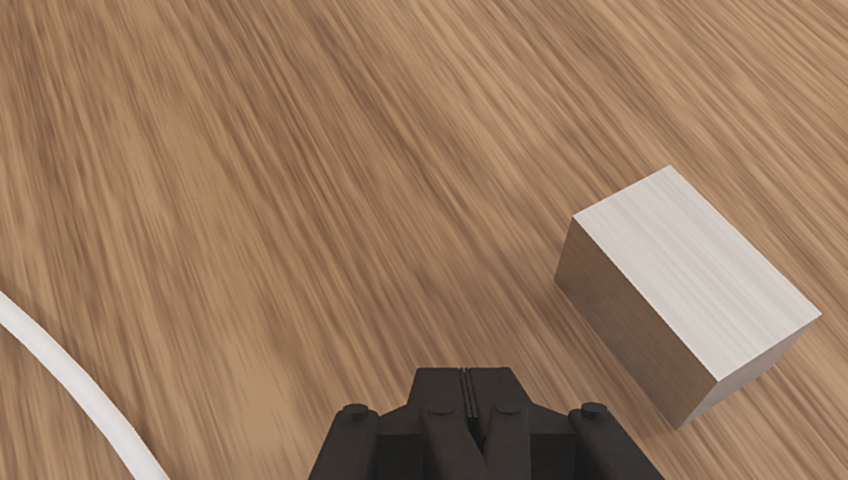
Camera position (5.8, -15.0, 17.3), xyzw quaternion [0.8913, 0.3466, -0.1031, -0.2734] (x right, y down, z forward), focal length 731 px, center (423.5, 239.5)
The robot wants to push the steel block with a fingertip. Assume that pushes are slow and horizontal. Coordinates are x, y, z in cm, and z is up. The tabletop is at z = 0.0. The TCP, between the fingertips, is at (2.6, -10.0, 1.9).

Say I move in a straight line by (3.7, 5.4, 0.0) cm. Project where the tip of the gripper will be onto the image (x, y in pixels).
(736, 350)

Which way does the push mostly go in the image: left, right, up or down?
right

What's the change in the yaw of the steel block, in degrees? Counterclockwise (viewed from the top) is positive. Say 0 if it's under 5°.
44

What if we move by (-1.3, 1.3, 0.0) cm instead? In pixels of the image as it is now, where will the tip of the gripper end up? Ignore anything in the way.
(457, 336)

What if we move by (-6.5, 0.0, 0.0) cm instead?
(268, 244)
